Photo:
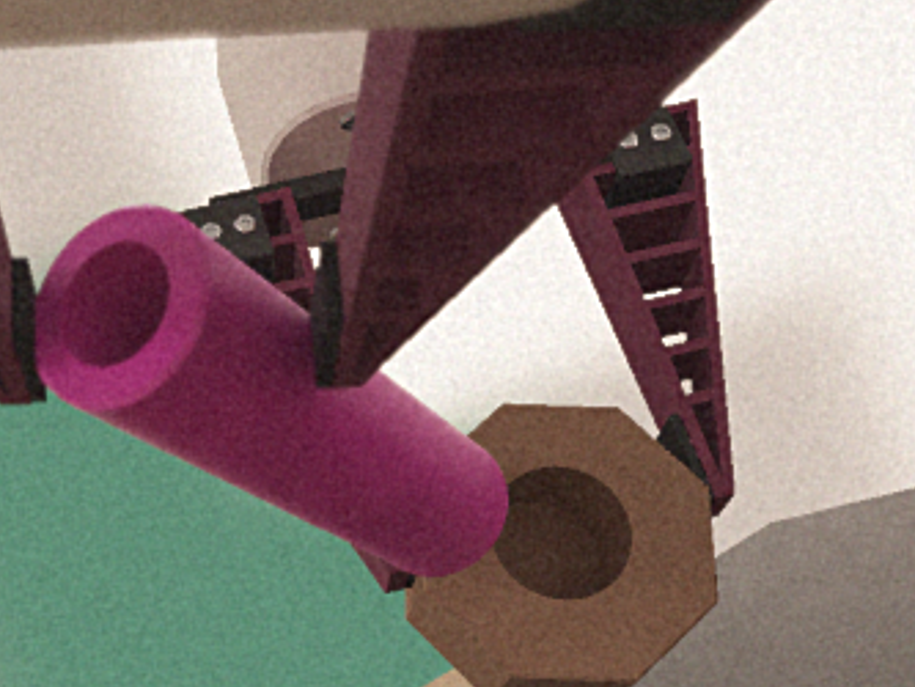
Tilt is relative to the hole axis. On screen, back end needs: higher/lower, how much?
Higher, 2°

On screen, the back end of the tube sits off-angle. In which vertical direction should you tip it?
Up

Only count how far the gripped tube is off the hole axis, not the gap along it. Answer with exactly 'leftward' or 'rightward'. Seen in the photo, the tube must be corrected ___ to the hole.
rightward

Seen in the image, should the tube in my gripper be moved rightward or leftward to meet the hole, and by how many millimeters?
Rightward, 26.8 mm

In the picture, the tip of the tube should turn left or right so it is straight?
left

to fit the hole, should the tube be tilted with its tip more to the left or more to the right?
left
